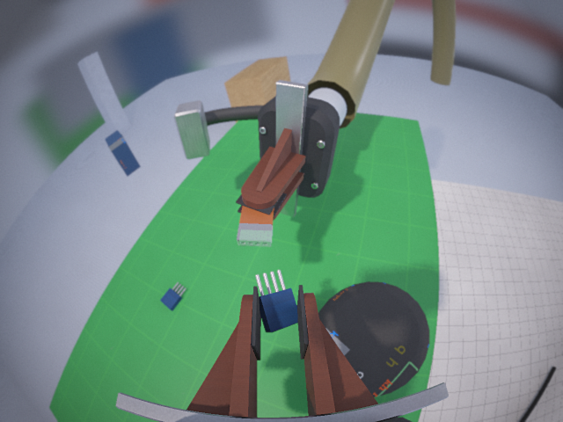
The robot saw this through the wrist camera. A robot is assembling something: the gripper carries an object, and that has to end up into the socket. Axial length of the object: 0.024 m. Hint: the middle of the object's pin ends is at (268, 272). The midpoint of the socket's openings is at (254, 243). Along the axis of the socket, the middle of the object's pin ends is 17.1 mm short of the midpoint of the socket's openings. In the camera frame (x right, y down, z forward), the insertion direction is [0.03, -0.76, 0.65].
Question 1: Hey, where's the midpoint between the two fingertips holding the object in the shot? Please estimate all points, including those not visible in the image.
(278, 298)
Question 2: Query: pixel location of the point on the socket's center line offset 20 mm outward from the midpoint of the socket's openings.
(249, 283)
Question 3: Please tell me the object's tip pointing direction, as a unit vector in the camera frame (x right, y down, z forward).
[-0.28, -0.90, 0.33]
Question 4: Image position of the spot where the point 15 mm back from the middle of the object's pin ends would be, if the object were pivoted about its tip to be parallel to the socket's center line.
(265, 307)
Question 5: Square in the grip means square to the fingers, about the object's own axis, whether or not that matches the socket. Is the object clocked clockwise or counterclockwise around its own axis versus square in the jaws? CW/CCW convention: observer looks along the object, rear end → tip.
clockwise
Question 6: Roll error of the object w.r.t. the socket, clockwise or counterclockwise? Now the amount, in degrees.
clockwise, 29°
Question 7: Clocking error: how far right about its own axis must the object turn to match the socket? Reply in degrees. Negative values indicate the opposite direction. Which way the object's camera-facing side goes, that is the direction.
-29
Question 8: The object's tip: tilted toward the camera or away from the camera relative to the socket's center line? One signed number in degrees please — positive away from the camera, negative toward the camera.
-18
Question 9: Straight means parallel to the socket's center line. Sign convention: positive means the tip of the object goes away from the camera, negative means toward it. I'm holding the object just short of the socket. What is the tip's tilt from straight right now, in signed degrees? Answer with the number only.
-18
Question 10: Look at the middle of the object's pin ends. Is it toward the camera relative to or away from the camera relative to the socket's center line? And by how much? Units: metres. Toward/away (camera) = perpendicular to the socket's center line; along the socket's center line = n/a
toward, 0.0062 m
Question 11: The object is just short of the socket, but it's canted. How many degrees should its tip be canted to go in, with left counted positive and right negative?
-20°
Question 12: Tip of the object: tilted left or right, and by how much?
Left by 20°
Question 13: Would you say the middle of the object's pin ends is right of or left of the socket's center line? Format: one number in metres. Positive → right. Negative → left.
0.0073
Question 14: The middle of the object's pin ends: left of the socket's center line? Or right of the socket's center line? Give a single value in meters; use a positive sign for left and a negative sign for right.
-0.0073
